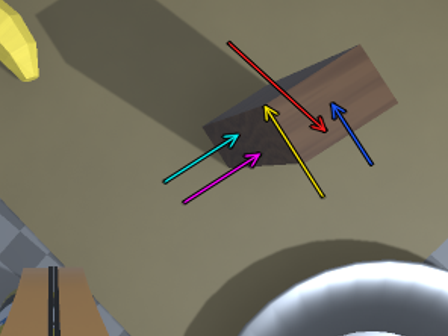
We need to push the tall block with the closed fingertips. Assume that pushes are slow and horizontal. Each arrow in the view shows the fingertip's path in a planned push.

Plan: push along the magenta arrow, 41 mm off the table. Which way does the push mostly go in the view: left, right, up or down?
right

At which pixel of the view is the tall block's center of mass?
(282, 117)

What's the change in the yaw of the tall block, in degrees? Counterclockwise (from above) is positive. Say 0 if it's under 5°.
13
